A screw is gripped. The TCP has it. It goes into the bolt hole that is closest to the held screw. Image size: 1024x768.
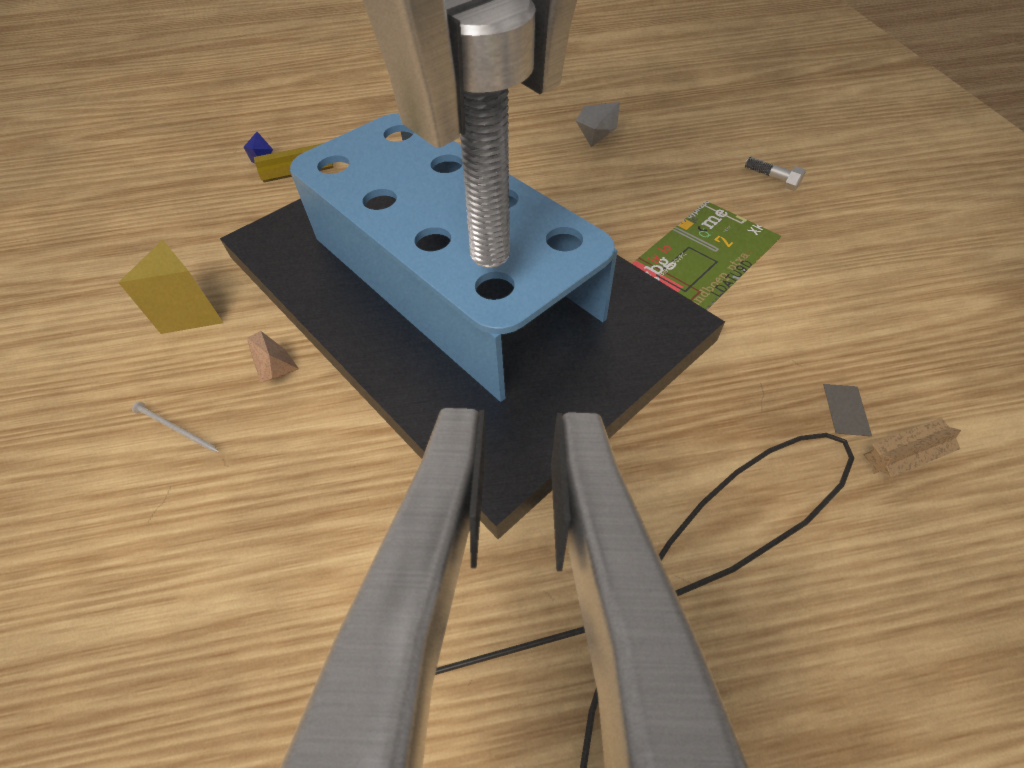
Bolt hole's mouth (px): (494, 285)
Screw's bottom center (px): (490, 254)
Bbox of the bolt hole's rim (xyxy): [474, 271, 514, 299]
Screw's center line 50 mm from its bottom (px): (484, 135)
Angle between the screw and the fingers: 3°
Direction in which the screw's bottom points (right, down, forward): [0.00, 0.57, 0.82]
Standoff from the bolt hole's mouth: 19 mm
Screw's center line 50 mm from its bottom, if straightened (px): (480, 133)
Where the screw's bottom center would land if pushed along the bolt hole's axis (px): (492, 288)
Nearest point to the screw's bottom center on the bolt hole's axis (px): (492, 251)
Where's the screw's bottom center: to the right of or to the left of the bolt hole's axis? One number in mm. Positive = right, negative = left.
-1
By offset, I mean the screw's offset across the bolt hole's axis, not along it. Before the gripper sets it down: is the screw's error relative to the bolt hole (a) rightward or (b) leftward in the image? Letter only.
b
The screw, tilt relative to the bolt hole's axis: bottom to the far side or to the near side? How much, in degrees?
Far side, 2°
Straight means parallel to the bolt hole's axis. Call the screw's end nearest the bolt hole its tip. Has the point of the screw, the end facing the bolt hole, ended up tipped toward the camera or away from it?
Away from it
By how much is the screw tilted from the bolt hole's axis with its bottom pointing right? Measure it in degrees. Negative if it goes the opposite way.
-1
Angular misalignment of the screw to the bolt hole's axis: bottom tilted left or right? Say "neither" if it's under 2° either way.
neither
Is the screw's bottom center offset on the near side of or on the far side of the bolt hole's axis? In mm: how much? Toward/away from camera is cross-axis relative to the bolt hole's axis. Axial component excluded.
Near side, 2 mm
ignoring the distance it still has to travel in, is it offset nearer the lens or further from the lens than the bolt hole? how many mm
nearer the lens, 2 mm
